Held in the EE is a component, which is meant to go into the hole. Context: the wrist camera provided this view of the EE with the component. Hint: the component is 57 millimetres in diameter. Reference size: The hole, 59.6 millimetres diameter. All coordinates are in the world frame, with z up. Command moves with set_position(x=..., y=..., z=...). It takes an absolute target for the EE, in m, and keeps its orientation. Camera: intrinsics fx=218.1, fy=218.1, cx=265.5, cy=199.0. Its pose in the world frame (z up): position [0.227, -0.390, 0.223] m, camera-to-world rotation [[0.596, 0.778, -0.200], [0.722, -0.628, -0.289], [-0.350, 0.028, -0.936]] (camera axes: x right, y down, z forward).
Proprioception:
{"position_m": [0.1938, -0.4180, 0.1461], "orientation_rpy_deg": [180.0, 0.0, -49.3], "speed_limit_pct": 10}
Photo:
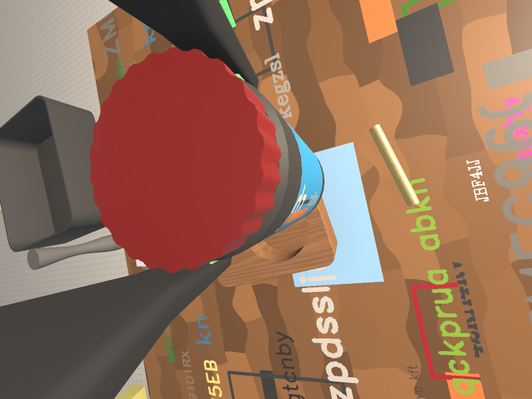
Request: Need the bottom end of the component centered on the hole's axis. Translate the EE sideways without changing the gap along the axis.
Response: set_position(x=0.2116, y=-0.4537, z=0.1461)

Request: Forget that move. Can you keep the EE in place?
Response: set_position(x=0.1938, y=-0.4180, z=0.1461)
